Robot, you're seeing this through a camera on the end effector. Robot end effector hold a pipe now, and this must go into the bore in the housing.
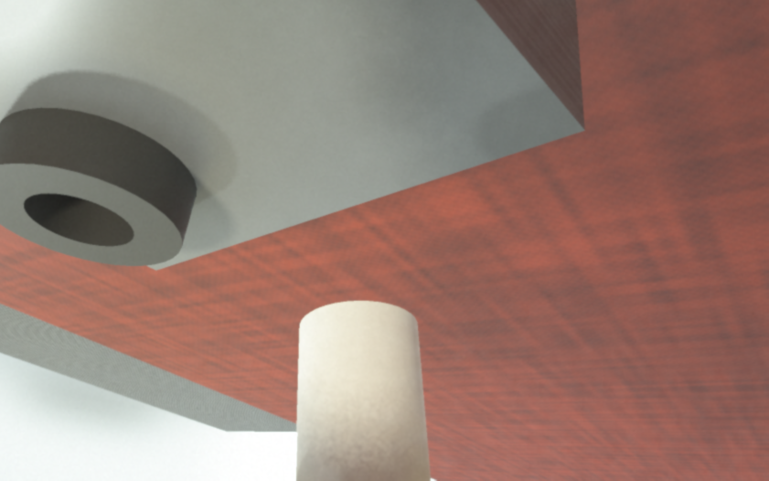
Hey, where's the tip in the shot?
[358, 327]
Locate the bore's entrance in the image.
[79, 221]
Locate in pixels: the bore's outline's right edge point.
[134, 234]
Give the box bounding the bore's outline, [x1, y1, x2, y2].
[23, 193, 133, 246]
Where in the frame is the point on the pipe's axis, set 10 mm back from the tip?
[360, 405]
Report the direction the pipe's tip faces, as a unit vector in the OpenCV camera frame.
[0.00, -0.81, 0.58]
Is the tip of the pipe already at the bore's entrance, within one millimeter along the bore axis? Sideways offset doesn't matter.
no
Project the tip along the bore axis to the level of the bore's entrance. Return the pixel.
[367, 254]
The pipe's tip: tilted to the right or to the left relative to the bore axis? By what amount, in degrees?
6 degrees left
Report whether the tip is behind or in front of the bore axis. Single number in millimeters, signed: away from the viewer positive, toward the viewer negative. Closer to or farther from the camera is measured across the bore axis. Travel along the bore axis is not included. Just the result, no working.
-11.2
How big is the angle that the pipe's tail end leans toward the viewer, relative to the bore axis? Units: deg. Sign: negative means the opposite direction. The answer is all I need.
8
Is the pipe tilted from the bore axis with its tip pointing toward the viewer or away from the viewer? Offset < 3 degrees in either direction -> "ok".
away
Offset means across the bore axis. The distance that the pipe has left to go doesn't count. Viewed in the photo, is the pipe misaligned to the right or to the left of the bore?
Right
